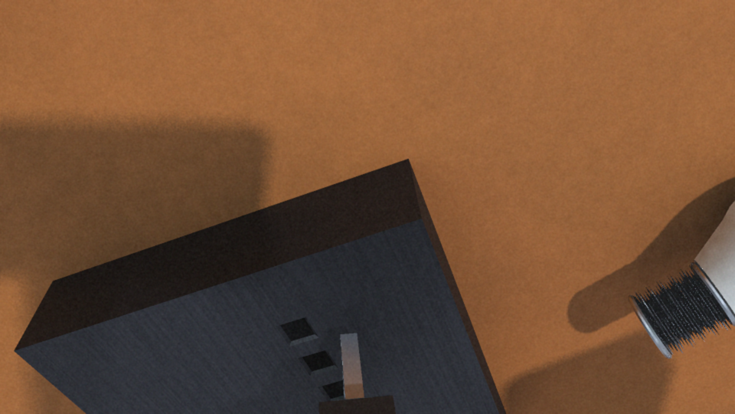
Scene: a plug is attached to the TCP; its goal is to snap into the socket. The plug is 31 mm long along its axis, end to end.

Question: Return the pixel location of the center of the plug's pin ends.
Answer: [351, 391]
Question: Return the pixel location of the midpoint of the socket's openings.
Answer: [327, 377]
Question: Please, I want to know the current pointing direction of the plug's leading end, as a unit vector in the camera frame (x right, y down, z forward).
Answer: [-0.10, -0.58, 0.81]
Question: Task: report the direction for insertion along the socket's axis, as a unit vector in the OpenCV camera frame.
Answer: [-0.05, -0.59, 0.80]
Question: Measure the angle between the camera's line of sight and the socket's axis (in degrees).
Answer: 52 degrees
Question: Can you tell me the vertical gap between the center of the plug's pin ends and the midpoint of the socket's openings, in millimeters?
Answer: 4.0 mm
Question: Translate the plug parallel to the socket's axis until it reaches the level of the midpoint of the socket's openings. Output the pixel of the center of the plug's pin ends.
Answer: [350, 370]
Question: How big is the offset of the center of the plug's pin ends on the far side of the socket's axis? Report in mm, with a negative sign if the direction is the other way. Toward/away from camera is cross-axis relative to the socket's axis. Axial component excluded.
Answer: -1.6
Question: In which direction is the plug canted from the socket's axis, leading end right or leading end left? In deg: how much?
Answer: left, 3 degrees
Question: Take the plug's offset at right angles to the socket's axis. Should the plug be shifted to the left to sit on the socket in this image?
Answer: Yes
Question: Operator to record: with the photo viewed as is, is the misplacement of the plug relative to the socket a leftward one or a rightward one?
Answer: Rightward
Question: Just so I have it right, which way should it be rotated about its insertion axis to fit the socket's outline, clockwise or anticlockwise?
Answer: Anticlockwise
